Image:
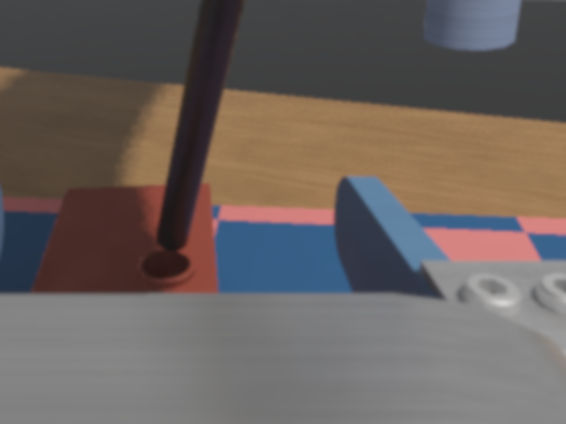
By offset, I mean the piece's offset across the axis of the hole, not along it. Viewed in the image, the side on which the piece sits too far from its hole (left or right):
Right
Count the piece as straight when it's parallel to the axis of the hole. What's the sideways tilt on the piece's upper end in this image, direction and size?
Right, 10°
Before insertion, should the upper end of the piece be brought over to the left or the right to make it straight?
left
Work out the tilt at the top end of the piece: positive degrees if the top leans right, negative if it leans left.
+10°
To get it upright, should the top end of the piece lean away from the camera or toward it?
away
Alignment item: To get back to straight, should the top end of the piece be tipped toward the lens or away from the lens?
The top end should be tipped 19° away from the lens.
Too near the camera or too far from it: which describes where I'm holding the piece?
Too far from it.
